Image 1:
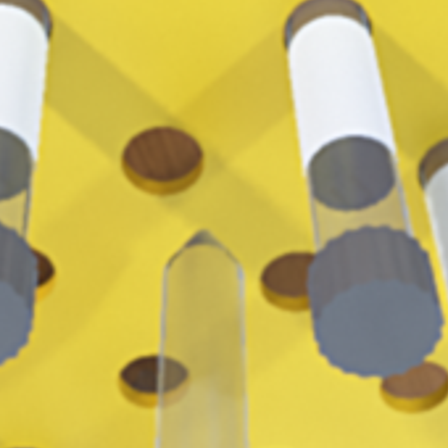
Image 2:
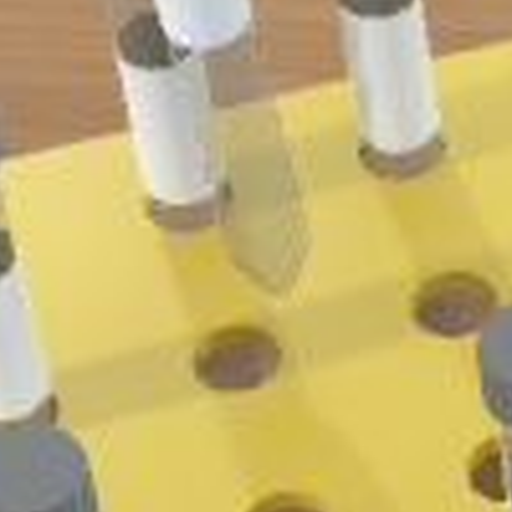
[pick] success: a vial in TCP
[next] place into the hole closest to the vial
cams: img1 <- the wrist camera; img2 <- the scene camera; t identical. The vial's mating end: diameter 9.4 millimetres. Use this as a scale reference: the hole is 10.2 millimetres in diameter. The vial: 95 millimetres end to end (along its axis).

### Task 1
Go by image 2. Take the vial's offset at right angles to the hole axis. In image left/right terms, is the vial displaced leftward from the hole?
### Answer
No
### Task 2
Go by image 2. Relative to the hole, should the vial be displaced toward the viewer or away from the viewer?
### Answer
Toward the viewer
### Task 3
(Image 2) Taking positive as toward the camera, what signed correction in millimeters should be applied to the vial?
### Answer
+1.0 mm
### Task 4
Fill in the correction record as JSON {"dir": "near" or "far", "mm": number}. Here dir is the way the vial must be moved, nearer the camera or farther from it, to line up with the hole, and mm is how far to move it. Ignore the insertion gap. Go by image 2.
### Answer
{"dir": "near", "mm": 1.0}
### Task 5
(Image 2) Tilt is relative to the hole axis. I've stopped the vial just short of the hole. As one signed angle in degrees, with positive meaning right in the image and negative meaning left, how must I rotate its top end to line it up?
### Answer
3°
